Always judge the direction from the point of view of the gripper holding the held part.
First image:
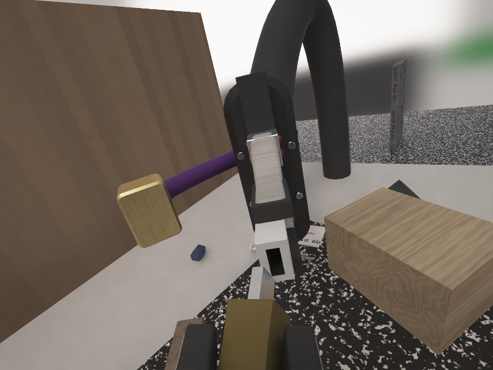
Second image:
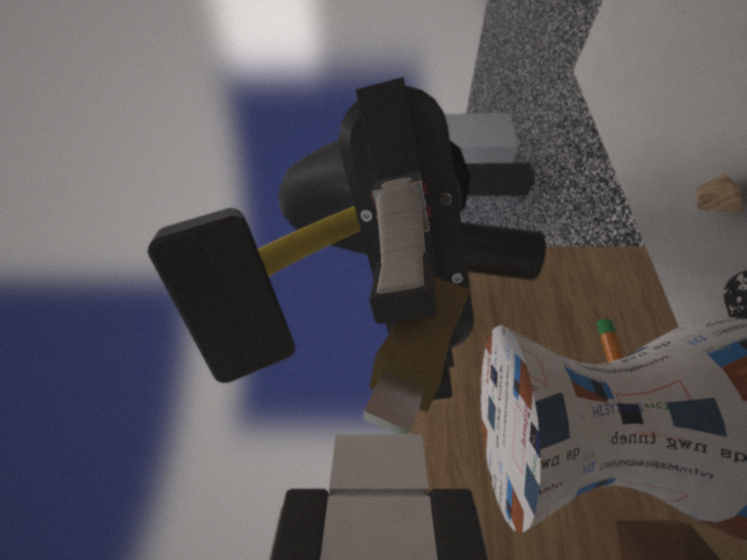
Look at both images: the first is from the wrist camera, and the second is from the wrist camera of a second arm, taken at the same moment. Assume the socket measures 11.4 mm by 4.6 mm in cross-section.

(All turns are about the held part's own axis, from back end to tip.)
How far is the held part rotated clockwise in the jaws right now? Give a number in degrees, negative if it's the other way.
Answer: -25
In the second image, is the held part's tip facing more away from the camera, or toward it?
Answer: toward
